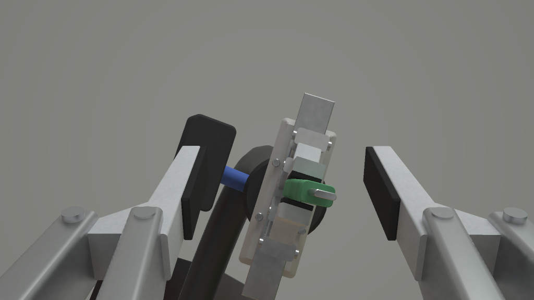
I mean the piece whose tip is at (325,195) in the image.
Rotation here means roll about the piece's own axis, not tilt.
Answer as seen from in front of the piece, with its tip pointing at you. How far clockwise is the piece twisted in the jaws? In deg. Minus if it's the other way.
-4

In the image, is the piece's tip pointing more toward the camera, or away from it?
Toward
